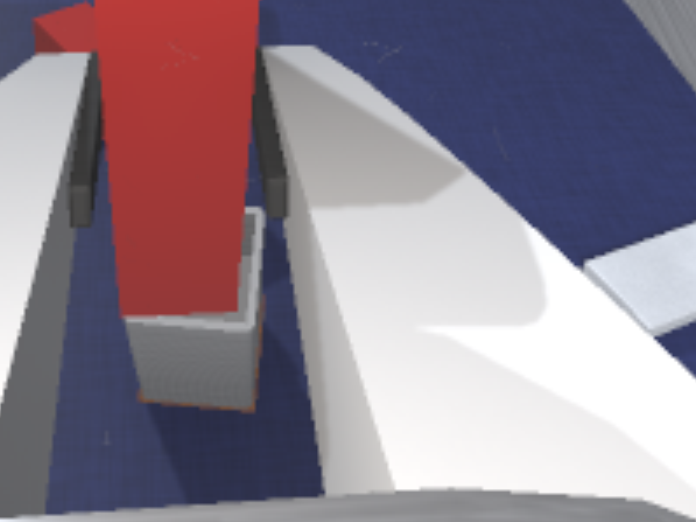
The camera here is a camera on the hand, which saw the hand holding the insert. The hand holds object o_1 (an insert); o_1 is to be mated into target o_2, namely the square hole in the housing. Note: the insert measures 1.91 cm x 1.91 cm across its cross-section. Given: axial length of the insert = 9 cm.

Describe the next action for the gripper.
Tilt the insert's rear end 3 degrees left and 6 degrees closer to the camera, pivoting on its tip. Turn it 9 degrees clockwise, as seen from its rear end. Shift the insert 3.2 mm right and 9.4 mm farther from the camera. Then push it straight in.
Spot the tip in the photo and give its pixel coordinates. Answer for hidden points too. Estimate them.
[177, 264]
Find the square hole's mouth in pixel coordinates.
[195, 262]
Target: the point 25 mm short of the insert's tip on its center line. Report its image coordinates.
[177, 183]
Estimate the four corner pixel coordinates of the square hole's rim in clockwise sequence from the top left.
[148, 205], [256, 214], [246, 323], [130, 313]
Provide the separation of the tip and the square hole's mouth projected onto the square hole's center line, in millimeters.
22.5
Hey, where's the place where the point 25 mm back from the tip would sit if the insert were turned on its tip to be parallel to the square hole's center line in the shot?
[170, 200]
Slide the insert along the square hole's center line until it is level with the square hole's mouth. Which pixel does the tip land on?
[183, 312]
